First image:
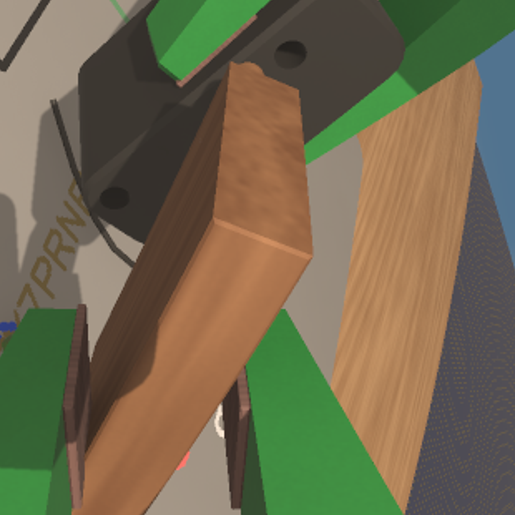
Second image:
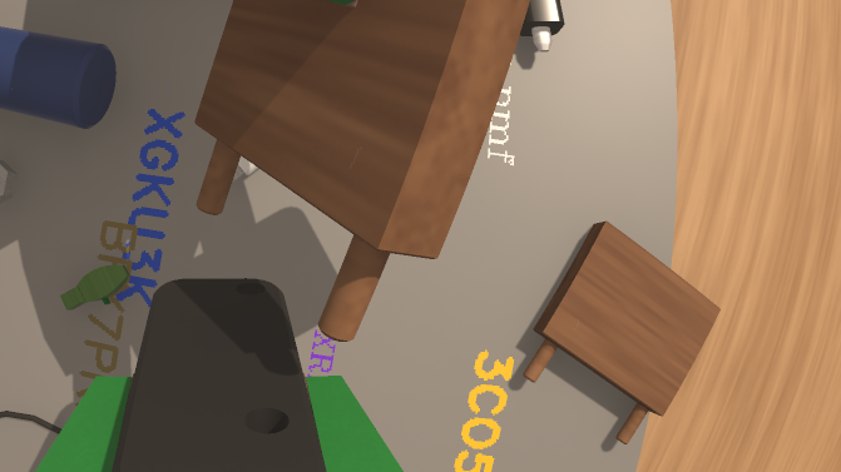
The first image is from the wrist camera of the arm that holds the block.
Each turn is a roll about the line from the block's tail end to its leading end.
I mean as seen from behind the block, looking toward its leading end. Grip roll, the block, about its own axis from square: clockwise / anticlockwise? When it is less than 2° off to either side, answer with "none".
clockwise
